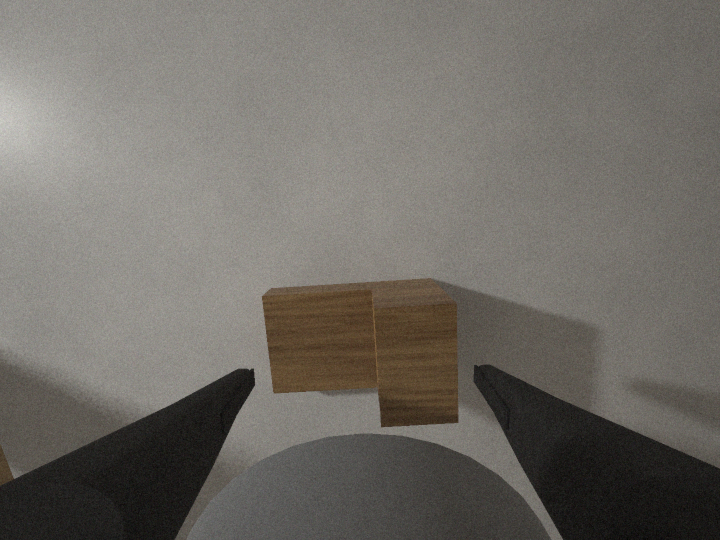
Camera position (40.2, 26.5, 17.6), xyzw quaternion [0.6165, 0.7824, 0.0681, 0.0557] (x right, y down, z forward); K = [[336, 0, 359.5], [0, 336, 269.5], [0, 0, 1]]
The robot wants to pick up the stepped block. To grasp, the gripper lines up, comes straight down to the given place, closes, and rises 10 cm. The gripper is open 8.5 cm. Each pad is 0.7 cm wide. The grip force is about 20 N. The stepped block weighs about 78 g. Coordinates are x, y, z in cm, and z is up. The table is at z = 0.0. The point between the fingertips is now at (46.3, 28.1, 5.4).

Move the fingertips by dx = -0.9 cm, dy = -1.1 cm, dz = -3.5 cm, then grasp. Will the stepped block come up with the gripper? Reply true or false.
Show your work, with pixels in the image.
Open fingertips: (258, 319) and (432, 317)
Their height above the table: 1.9 cm
Way in: a finger hits the stepped block at (448, 348).
Answer: false

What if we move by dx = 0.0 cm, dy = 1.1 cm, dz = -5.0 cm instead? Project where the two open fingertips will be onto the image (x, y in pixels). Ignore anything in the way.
(304, 335) and (462, 333)

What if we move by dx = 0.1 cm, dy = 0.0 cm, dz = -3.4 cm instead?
(275, 344) and (450, 341)

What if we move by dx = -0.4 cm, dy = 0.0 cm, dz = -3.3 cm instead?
(277, 335) and (453, 332)

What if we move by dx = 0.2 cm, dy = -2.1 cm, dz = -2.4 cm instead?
(225, 346) and (411, 343)

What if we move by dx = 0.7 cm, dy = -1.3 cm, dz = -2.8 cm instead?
(242, 355) and (422, 352)

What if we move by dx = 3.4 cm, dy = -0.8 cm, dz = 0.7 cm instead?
(213, 460) and (434, 457)
